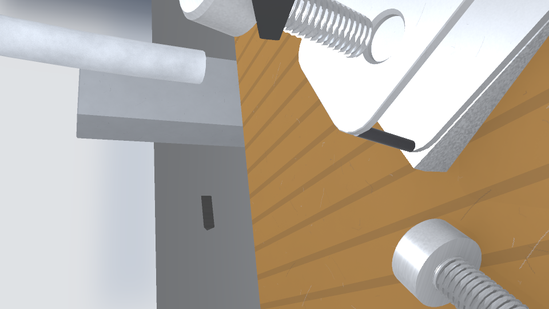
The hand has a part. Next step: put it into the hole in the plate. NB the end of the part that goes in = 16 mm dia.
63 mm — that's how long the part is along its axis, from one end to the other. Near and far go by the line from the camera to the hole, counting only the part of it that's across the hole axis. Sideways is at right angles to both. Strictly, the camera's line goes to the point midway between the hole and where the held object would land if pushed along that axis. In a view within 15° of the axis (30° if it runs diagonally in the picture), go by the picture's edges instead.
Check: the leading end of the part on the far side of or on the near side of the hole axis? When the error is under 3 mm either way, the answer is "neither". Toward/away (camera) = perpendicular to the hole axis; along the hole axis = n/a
far side
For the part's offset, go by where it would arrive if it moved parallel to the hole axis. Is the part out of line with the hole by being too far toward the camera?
No
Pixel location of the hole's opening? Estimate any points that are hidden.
(382, 36)
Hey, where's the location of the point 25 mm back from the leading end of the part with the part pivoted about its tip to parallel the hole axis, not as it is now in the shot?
(301, 12)
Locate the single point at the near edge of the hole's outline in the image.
(397, 43)
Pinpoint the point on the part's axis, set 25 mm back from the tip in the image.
(304, 13)
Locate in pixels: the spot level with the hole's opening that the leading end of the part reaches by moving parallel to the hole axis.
(371, 44)
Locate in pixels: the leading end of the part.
(357, 38)
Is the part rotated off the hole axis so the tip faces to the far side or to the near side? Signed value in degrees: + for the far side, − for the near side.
4.1
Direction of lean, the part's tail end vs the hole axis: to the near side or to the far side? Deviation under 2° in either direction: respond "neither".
near side
